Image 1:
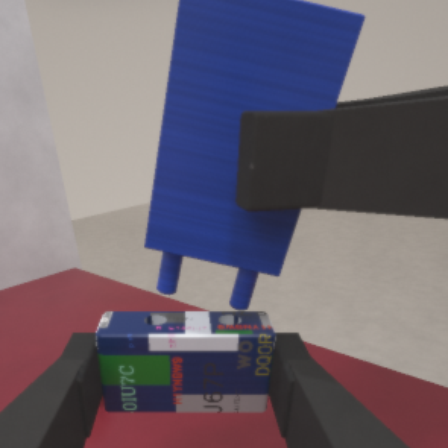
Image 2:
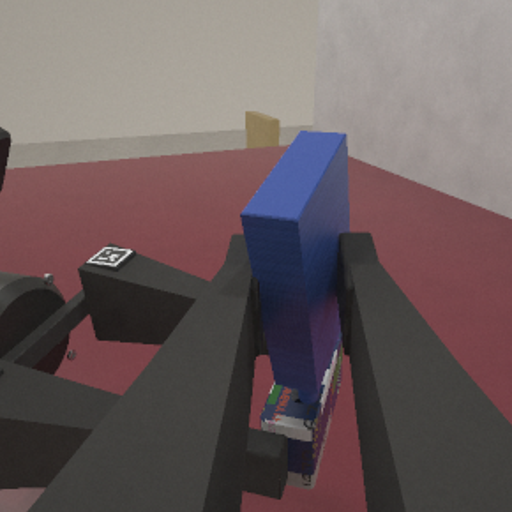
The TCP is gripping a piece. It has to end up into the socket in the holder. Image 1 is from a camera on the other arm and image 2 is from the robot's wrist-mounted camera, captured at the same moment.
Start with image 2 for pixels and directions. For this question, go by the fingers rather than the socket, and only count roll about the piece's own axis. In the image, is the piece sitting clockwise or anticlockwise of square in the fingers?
clockwise

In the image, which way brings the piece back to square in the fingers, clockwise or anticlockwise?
anticlockwise

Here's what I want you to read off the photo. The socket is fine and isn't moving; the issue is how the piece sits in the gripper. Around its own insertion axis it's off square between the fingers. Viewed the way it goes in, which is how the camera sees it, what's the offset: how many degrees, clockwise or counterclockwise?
19 degrees clockwise

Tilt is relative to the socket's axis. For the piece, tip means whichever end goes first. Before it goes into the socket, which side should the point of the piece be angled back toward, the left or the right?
It should be angled back toward the left.

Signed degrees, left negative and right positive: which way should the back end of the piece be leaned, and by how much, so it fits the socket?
+4°

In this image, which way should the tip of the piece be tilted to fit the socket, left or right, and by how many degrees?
Left, 4 degrees

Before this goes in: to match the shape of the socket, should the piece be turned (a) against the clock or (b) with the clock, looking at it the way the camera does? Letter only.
a

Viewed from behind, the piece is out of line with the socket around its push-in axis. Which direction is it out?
Clockwise

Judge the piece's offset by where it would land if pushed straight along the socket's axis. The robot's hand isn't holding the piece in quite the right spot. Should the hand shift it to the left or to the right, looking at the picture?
It should shift it to the left.

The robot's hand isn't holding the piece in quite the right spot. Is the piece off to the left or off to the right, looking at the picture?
It's off to the right.

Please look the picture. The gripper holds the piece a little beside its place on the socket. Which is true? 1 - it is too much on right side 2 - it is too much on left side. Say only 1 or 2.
1

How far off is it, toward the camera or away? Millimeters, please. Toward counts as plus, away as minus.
+4 mm

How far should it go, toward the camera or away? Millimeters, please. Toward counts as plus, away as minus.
-4 mm

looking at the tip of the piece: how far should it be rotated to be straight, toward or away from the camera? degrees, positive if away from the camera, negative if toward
-10°
